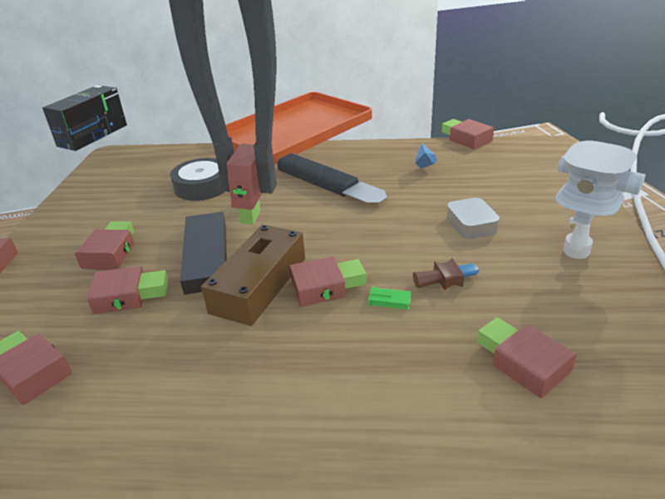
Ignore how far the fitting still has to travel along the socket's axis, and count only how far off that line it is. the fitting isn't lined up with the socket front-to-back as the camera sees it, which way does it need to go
forward, toward the camera

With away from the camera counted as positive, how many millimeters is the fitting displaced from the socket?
5.5 mm

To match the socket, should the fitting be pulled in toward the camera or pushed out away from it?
Pulled in

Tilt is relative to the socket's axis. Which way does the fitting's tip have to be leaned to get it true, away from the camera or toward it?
Toward

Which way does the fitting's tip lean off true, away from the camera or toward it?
Away

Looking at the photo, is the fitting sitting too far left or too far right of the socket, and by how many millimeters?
Too far left, 3.6 mm

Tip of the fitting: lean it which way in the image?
Right

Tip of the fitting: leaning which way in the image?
Left

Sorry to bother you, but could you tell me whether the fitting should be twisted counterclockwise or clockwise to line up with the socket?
Clockwise

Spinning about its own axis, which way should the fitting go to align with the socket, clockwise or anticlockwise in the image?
It should go clockwise.

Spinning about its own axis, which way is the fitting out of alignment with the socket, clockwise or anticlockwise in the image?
It's out anticlockwise.
